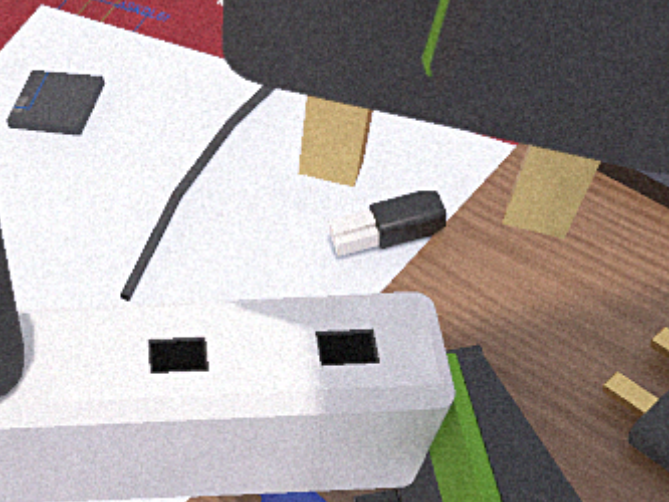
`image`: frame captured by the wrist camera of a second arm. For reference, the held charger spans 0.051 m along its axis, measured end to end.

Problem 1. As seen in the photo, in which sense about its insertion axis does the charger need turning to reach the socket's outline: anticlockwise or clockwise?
anticlockwise
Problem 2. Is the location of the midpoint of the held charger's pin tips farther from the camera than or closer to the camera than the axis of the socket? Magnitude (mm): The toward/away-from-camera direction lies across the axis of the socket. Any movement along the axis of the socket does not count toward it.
6.4 mm farther
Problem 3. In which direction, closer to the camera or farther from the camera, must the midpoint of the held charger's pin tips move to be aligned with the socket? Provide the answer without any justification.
closer
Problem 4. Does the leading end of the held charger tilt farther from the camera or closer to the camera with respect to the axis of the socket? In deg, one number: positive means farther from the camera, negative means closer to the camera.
0.8
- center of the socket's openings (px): (262,351)
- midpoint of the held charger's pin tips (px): (430,194)
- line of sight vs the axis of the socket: 33.1°
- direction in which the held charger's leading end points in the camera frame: [0.07, 0.52, 0.85]
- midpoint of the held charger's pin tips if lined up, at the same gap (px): (286,209)
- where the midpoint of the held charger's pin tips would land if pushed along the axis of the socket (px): (381,338)
